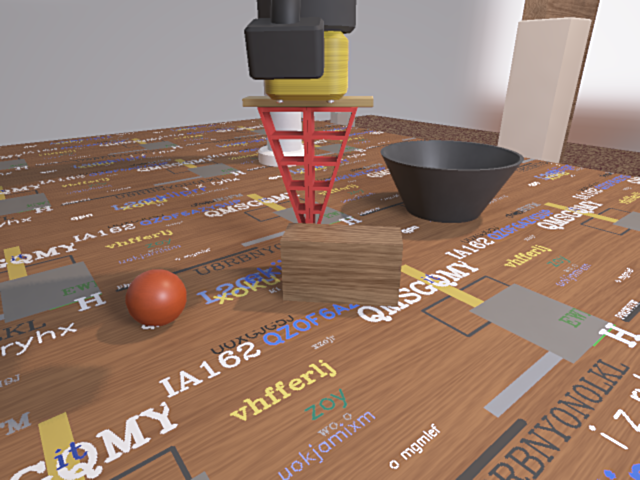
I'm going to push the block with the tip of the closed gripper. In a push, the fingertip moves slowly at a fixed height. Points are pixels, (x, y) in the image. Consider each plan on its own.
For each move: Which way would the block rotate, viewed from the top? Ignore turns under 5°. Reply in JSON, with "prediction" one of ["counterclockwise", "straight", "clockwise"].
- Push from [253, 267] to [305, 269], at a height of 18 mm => {"prediction": "straight"}
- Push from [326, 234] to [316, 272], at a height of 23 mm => {"prediction": "counterclockwise"}
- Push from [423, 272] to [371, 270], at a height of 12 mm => {"prediction": "counterclockwise"}
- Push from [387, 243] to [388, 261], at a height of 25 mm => {"prediction": "clockwise"}
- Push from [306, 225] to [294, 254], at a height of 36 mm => {"prediction": "counterclockwise"}
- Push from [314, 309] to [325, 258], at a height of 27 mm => {"prediction": "clockwise"}
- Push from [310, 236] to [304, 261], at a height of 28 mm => {"prediction": "counterclockwise"}
